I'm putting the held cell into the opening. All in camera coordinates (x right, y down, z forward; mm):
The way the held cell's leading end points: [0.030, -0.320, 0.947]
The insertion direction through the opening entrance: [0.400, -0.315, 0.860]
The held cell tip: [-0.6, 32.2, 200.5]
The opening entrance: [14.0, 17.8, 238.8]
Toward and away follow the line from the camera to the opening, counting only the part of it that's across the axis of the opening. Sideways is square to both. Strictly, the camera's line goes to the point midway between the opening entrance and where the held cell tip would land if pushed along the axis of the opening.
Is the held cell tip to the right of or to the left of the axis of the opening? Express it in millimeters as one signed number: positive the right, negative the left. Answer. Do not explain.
2.7
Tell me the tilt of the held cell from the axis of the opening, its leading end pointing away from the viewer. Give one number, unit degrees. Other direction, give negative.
15
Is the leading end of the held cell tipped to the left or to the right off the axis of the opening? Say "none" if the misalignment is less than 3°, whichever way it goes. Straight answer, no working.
Left
